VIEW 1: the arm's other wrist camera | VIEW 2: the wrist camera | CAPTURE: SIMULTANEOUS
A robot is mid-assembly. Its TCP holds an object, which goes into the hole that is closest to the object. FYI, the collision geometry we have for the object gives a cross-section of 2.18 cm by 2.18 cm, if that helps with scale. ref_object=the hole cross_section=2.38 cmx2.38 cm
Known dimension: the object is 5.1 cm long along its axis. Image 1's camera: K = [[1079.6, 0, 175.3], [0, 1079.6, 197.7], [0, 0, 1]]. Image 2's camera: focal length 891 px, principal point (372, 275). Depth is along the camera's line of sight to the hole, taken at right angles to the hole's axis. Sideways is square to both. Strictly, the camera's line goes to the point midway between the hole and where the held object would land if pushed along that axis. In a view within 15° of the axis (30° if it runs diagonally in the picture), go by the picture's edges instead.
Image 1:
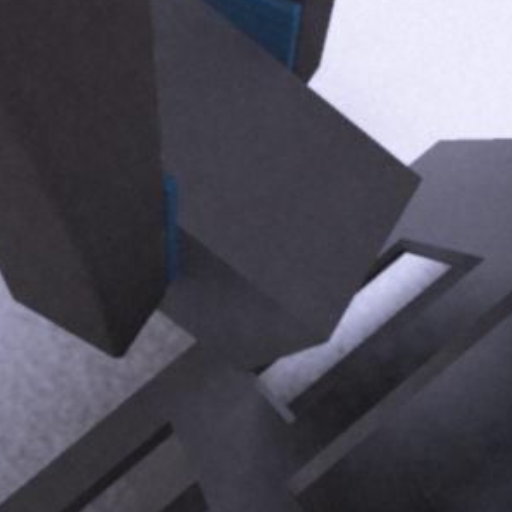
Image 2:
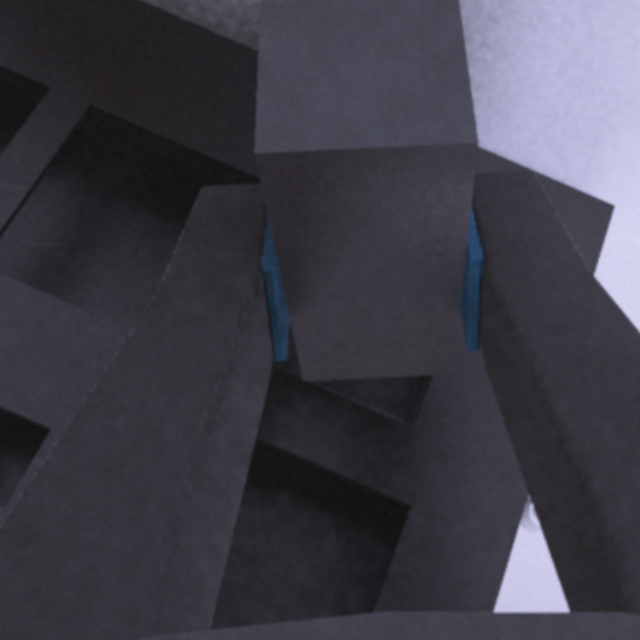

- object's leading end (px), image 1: (327, 280)
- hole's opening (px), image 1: (351, 320)
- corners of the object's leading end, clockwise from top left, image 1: (326, 231), (423, 178), (328, 342), (239, 373)
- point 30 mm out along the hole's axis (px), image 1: (184, 108)
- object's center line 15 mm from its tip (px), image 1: (221, 196)
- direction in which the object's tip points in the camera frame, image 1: [0.78, 0.61, 0.11]
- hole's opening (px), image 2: (366, 323)
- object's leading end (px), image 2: (374, 313)
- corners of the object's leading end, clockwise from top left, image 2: (303, 257), (440, 250), (452, 374), (303, 381)
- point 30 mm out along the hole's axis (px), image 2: (405, 231)
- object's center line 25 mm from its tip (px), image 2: (370, 216)
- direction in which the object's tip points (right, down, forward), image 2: [0.03, 0.53, 0.85]
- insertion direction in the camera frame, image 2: [-0.18, 0.44, 0.88]
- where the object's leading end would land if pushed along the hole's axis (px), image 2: (368, 326)
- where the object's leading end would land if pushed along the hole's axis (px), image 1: (357, 317)

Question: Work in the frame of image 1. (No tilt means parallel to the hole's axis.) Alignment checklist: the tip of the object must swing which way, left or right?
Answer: left

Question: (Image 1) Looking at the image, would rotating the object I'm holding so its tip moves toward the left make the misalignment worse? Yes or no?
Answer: No

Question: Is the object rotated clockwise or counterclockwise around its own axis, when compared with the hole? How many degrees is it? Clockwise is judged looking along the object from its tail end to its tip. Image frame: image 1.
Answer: 23° counterclockwise
